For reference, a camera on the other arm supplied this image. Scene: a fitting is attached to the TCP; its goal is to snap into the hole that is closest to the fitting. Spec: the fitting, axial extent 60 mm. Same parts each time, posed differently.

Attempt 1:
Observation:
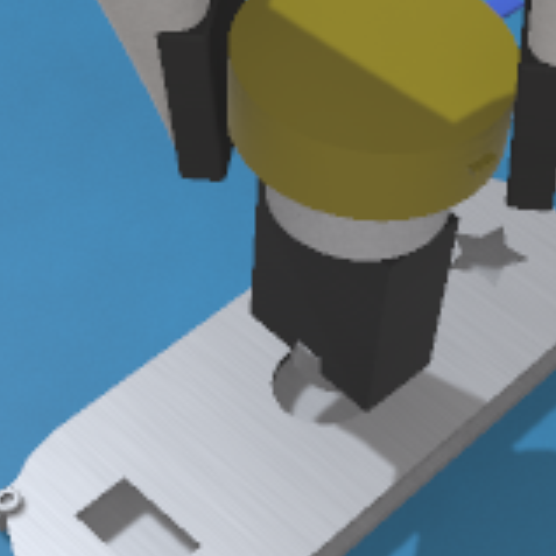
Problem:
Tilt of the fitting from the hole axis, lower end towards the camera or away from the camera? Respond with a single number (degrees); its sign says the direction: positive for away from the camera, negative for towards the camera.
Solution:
0.9
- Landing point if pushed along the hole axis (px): [337, 380]
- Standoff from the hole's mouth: 4.2 mm

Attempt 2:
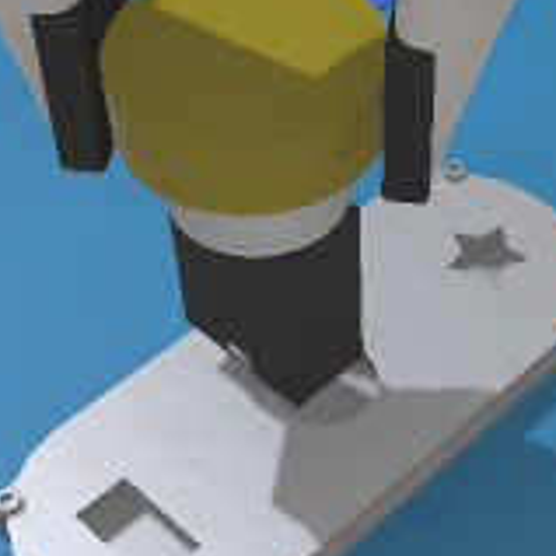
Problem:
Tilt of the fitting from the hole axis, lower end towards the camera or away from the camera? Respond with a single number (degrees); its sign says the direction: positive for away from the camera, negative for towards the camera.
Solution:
0.0
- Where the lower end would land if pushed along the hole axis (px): [276, 370]
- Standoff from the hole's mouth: 2.1 mm

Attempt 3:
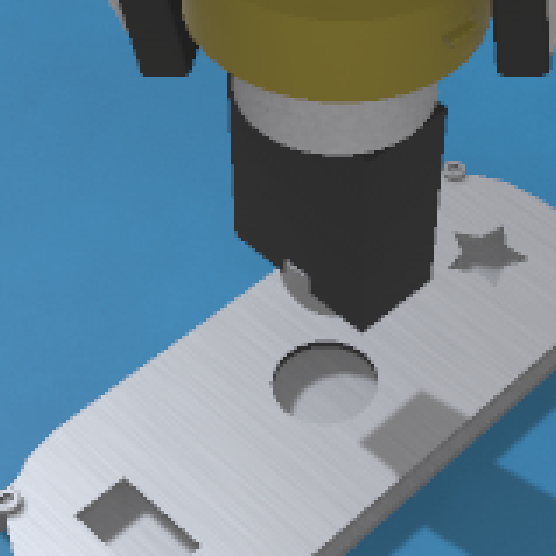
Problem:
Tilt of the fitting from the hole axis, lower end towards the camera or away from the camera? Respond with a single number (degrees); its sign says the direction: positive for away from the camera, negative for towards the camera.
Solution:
0.8
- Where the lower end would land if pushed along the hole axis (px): [335, 394]
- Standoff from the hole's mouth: 24.7 mm

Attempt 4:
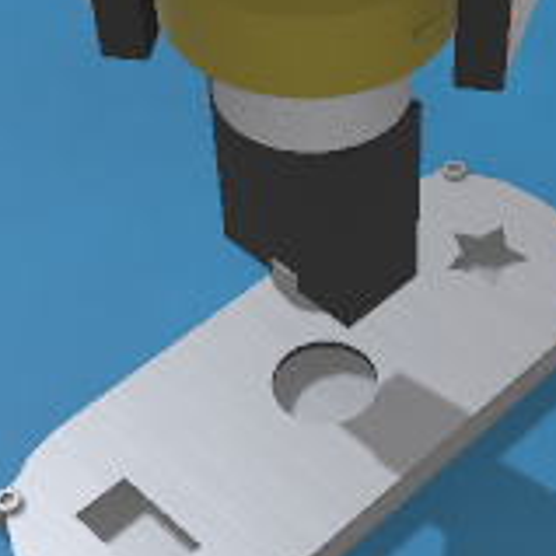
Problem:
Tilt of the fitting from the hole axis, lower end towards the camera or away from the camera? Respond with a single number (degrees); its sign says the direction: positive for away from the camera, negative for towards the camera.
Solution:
0.0
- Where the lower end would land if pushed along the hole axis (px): [325, 381]
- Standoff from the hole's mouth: 22.3 mm

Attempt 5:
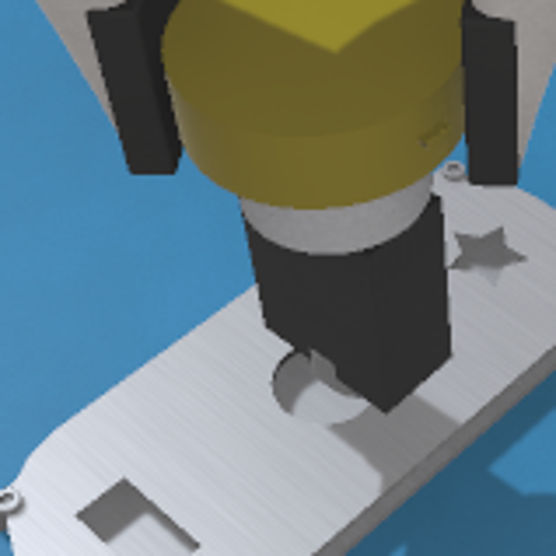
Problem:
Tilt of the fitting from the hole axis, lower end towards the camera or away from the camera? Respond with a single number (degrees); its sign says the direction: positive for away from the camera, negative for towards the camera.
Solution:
-0.8
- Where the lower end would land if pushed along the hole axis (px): [361, 411]
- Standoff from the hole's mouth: 10.7 mm

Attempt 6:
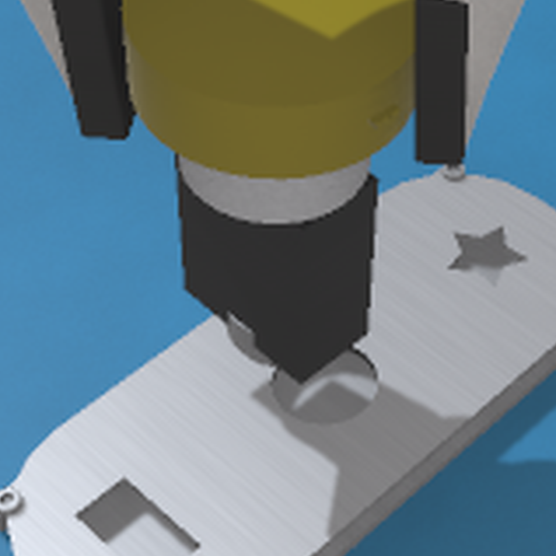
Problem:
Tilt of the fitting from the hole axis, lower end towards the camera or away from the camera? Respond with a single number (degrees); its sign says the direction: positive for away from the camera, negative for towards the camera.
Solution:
0.4
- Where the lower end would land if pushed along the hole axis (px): [278, 379]
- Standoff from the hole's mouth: 10.1 mm

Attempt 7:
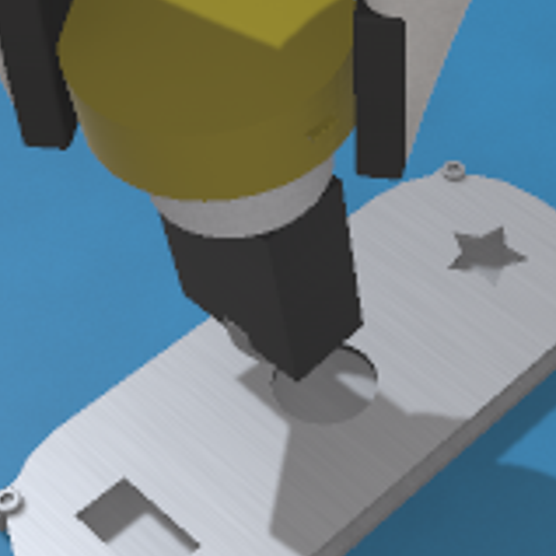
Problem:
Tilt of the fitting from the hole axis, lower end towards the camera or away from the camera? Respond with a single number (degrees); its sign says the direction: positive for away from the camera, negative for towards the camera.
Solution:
3.2
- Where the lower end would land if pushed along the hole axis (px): [280, 368]
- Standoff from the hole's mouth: 8.4 mm

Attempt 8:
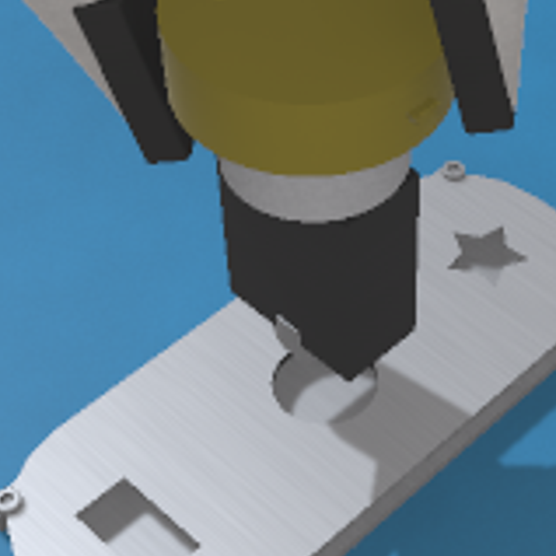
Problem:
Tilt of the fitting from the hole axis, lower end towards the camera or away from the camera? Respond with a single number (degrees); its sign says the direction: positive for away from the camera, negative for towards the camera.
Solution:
0.2
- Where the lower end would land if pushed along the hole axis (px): [324, 381]
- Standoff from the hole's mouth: 10.8 mm
